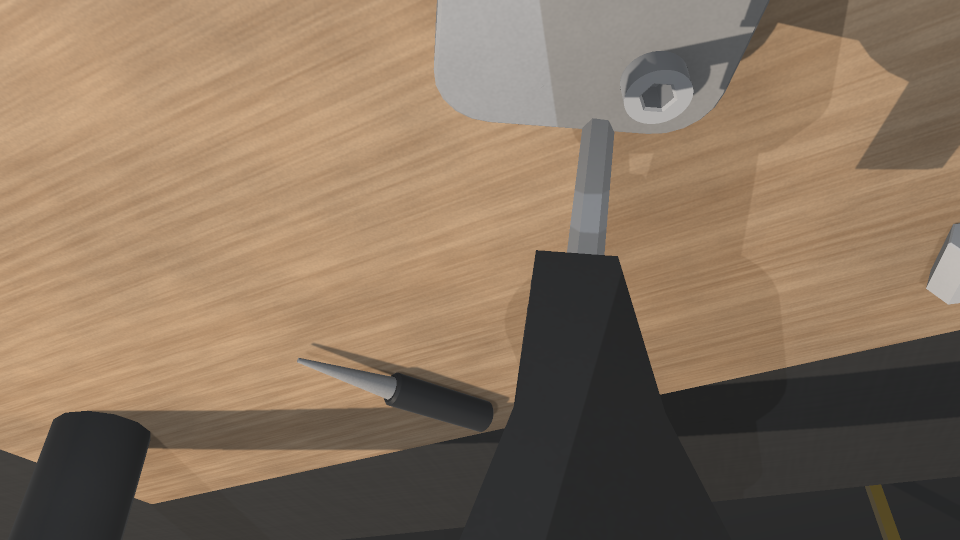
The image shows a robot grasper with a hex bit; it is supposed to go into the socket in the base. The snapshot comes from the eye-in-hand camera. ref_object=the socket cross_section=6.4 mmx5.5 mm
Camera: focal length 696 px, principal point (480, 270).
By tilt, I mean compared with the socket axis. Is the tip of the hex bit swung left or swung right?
It's swung right.
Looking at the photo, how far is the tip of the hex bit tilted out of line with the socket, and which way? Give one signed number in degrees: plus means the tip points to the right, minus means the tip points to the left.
9.5°
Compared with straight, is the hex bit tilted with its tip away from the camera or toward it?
It's tilted with its tip away from the camera.
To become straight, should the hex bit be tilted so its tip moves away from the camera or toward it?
It should be tilted so its tip moves toward the camera.
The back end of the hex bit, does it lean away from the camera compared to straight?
No
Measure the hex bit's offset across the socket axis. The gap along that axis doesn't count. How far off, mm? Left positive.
11.6 mm
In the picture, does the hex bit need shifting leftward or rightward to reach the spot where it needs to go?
It needs shifting rightward.
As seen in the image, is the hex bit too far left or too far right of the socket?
Too far left
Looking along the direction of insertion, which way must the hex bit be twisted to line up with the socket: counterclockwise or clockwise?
clockwise
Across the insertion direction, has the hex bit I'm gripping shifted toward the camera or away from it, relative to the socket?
It has shifted toward the camera.
